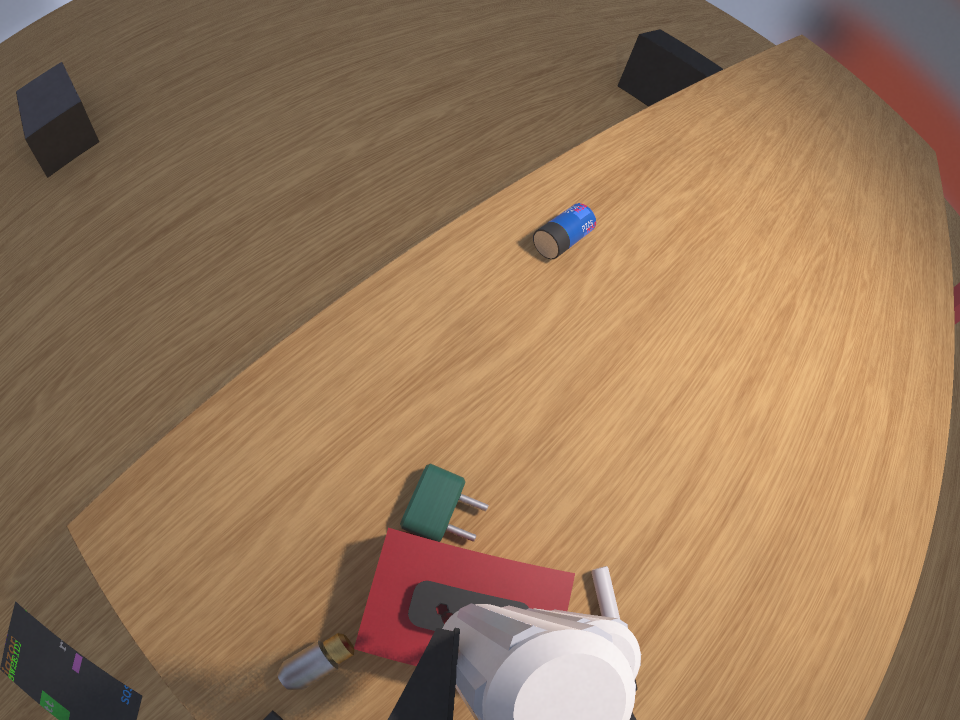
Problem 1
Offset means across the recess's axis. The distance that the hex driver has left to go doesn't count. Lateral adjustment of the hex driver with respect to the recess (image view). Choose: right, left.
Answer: Right
